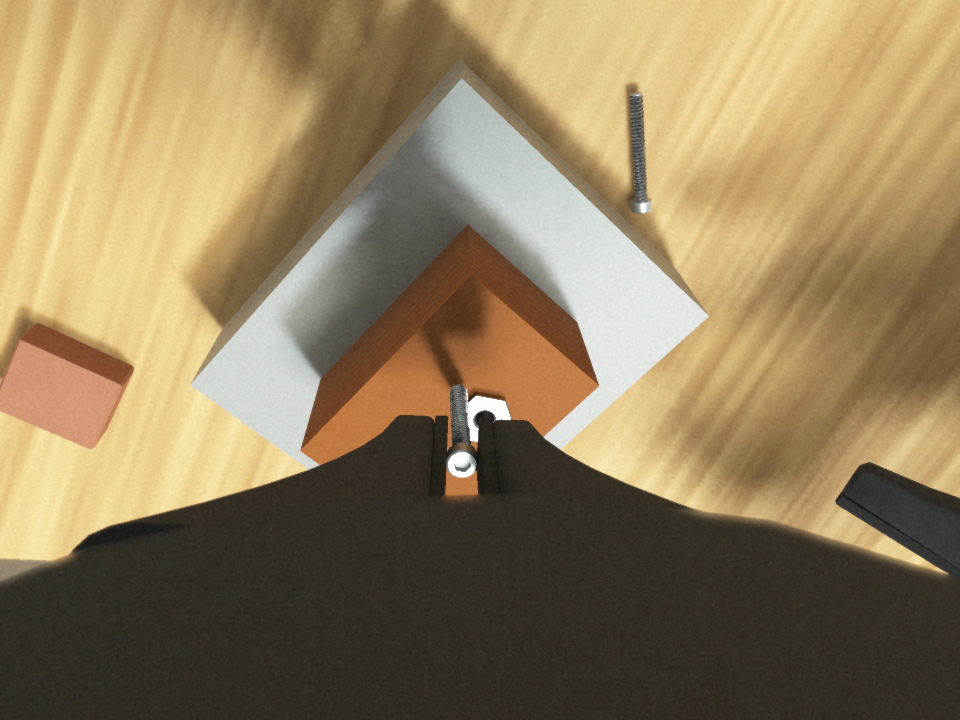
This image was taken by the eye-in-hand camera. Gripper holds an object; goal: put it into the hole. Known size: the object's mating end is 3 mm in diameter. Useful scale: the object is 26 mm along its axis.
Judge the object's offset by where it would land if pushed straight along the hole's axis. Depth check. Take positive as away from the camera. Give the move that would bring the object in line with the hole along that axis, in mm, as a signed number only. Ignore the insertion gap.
+6.1
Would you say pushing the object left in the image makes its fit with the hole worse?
Yes
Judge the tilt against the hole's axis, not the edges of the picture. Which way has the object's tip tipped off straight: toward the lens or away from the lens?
Away from the lens, by 4°.
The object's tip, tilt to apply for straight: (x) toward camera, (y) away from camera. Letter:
x
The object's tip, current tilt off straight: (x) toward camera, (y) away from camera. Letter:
y
